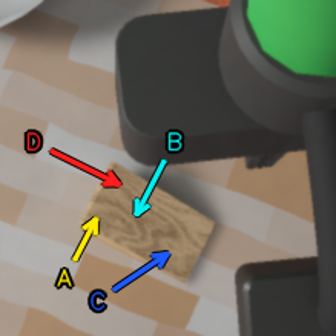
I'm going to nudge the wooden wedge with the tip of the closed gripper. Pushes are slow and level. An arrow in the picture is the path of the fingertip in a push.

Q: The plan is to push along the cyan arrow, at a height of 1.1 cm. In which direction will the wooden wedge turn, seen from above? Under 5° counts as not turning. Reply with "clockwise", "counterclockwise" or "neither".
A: neither

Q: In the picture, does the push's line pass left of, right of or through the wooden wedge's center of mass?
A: Through it

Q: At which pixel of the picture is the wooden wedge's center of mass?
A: (134, 217)

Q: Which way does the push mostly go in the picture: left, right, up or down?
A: down
